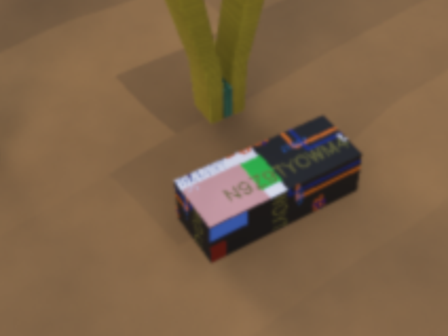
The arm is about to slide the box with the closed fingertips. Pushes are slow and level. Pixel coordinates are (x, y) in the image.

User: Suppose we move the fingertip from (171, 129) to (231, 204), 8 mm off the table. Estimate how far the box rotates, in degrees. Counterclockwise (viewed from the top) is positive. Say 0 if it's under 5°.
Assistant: 24
